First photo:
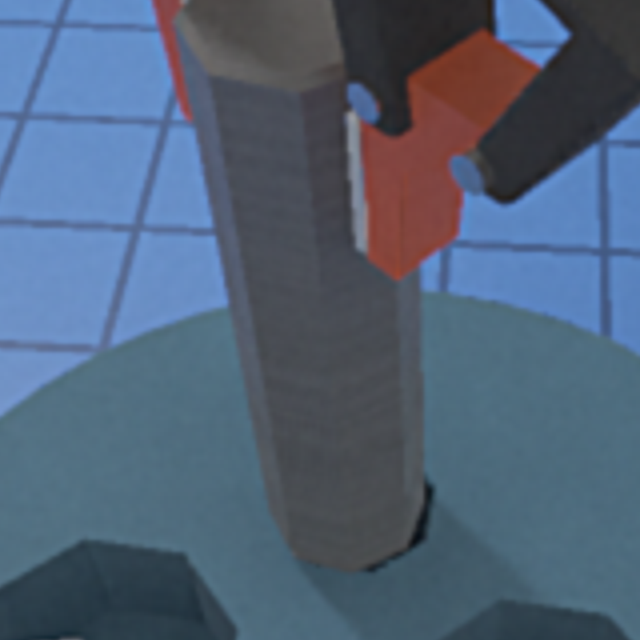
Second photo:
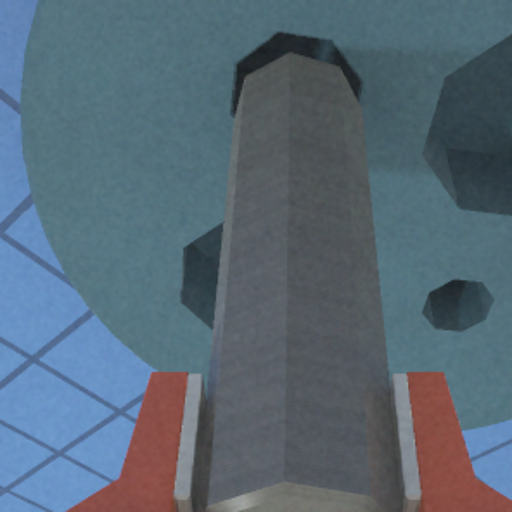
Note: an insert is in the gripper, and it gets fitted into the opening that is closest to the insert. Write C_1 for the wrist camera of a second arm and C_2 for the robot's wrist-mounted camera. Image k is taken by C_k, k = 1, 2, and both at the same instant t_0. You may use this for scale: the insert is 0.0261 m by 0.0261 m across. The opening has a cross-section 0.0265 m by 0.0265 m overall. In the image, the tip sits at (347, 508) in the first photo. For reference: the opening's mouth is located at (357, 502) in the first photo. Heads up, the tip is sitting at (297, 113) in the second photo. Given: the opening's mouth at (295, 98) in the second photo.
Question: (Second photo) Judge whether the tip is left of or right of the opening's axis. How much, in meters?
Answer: right, 0.0003 m
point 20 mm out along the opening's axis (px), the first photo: (352, 441)
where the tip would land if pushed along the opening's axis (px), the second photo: (297, 109)
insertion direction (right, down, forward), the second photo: [-0.01, -0.77, 0.64]
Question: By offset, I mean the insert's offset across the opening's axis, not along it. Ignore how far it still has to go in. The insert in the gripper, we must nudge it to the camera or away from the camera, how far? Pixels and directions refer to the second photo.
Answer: To the camera, 2.7 mm.
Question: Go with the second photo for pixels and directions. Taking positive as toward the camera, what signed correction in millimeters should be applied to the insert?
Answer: +2.7 mm
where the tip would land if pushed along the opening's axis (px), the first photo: (347, 512)
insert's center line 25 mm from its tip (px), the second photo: (297, 178)
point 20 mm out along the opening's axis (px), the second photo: (296, 148)
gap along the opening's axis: 0.0014 m
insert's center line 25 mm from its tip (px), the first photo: (339, 429)
